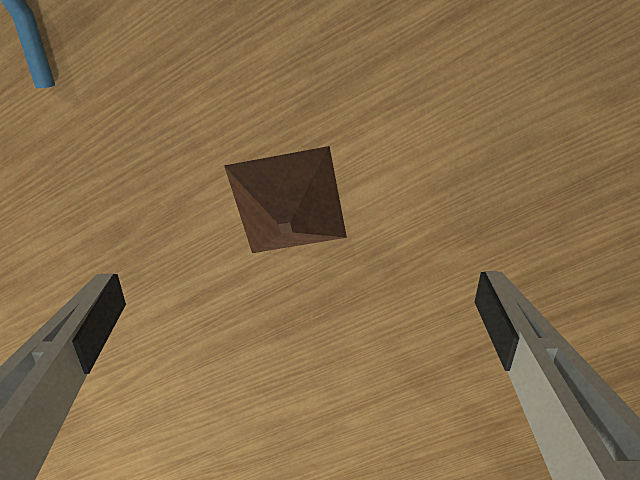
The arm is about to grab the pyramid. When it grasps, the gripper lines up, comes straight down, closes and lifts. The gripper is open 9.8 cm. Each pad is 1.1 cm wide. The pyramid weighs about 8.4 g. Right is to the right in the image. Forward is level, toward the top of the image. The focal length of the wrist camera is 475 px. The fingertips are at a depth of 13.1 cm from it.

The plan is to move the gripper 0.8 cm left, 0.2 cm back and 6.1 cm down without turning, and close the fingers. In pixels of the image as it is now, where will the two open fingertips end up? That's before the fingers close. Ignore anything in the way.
(157, 197) and (409, 196)

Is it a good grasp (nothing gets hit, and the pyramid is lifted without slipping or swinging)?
No.

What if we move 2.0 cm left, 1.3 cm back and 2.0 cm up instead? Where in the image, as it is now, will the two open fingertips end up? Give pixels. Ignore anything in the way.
(25, 378) and (411, 375)
